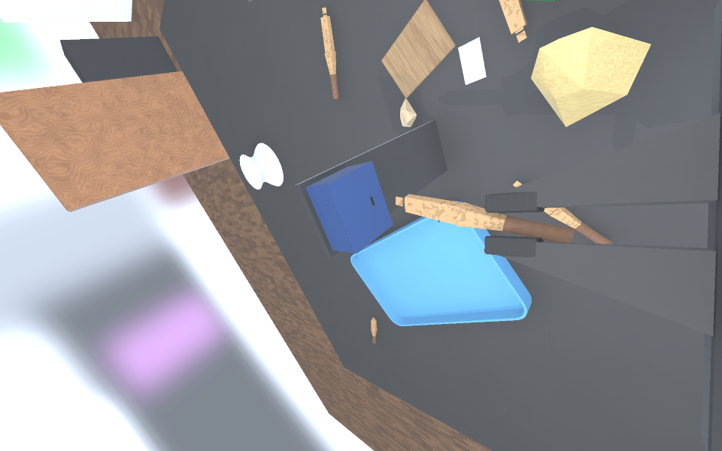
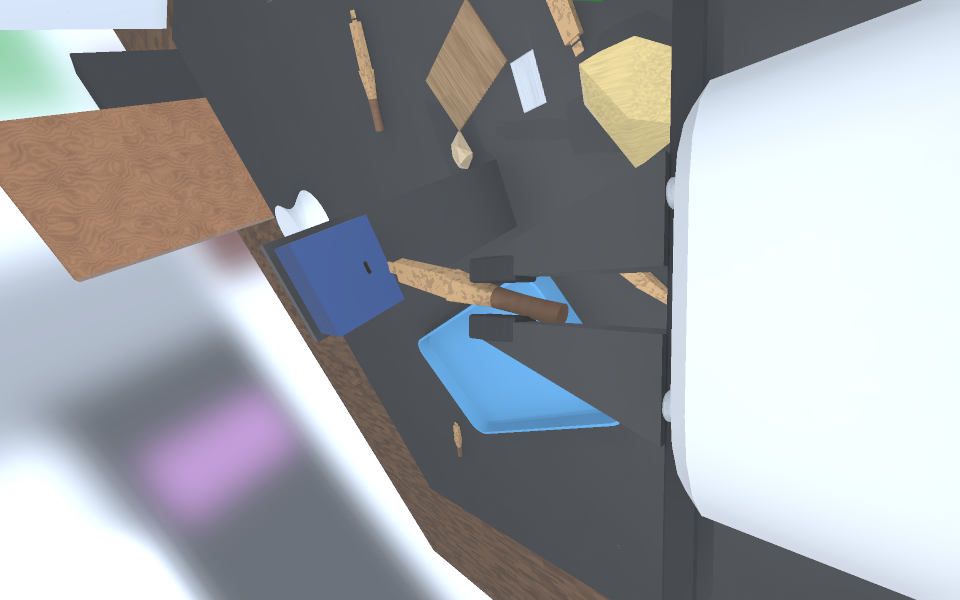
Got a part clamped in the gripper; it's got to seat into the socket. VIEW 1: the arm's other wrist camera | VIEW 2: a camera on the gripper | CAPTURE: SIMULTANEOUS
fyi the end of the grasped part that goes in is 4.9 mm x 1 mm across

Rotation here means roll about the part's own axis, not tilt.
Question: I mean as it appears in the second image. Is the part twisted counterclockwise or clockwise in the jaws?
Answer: counterclockwise
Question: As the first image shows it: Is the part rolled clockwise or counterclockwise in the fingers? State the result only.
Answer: counterclockwise
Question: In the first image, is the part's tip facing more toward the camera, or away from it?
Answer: away
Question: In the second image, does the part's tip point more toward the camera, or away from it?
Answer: away
